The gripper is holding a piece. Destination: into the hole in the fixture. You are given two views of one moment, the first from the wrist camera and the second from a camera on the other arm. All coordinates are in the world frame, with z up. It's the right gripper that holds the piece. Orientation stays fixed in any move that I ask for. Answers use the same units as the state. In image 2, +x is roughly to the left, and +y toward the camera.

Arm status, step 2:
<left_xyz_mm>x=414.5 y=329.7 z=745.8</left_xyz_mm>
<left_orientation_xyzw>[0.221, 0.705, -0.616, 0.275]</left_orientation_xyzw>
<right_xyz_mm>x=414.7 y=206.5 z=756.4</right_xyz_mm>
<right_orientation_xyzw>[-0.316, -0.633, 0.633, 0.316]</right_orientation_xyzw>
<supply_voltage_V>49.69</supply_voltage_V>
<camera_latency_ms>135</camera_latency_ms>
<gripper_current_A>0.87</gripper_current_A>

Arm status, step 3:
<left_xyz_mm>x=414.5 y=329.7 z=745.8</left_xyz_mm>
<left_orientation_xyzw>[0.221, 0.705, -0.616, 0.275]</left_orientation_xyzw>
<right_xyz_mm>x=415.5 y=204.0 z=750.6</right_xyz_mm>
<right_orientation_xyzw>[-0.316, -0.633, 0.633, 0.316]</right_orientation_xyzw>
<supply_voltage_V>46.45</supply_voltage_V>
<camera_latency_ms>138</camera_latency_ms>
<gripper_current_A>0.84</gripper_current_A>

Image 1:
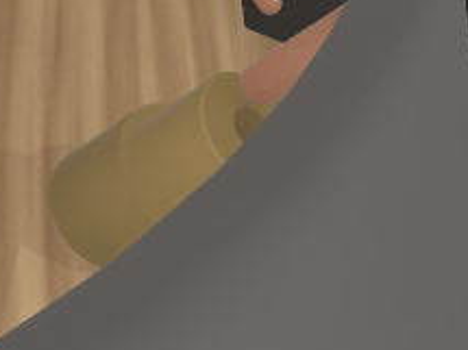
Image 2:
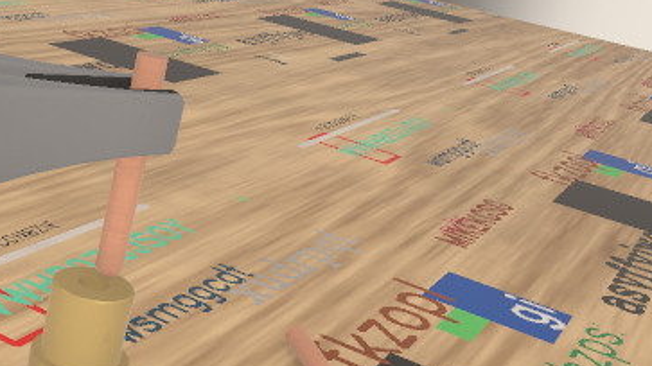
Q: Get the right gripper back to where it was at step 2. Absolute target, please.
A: x=414.7 y=206.5 z=756.4
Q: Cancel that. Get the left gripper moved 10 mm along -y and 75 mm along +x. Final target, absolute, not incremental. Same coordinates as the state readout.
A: x=489.5 y=319.7 z=745.8
